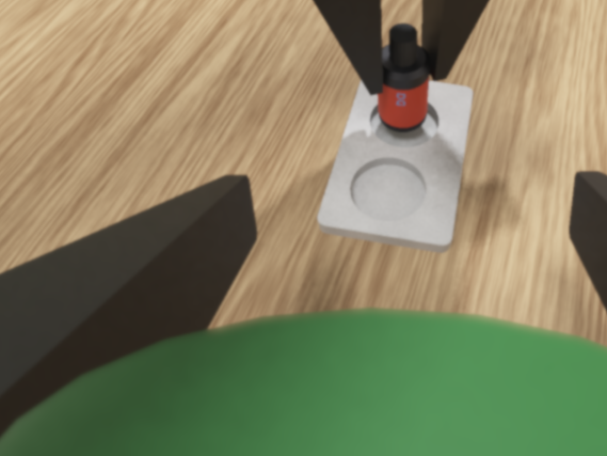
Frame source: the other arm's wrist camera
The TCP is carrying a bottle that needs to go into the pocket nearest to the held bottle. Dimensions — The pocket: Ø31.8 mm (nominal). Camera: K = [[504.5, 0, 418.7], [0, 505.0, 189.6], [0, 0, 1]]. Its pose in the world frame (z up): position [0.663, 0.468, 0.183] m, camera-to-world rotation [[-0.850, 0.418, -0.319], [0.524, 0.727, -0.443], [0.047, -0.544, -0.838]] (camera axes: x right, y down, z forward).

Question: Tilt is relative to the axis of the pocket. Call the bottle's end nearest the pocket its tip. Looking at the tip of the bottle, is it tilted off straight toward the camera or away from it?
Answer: Away
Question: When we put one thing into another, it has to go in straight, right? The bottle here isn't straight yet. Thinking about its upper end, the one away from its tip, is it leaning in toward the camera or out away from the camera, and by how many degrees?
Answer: In toward the camera, 2 degrees.
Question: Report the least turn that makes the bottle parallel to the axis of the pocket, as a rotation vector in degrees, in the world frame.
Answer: [2, -2, 0]
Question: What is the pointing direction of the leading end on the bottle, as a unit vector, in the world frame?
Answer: [-0.03, -0.03, -1.00]
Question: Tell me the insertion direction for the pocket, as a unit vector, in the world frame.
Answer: [0.00, 0.00, -1.00]
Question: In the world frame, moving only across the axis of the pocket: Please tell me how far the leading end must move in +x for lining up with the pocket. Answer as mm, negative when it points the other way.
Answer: -0.4
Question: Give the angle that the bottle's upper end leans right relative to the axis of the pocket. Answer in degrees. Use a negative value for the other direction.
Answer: -1
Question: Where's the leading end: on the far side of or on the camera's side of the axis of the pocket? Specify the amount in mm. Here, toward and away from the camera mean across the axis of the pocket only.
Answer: 0.8 mm to the far side
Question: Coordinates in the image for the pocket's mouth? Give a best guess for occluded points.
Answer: (404, 119)
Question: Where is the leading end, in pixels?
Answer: (402, 115)
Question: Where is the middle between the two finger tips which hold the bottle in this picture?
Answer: (402, 73)
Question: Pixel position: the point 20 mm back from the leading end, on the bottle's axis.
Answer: (402, 85)
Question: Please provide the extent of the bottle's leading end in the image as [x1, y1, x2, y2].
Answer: [383, 100, 422, 131]
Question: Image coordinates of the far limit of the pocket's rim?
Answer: (405, 94)
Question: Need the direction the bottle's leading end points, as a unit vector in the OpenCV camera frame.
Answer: [-0.03, 0.51, 0.86]
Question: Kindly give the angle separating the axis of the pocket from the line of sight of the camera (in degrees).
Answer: 41
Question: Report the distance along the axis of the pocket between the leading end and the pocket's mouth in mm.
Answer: 1.8 mm
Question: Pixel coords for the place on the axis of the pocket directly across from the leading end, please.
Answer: (404, 117)
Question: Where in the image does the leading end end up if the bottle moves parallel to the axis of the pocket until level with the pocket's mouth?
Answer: (402, 118)
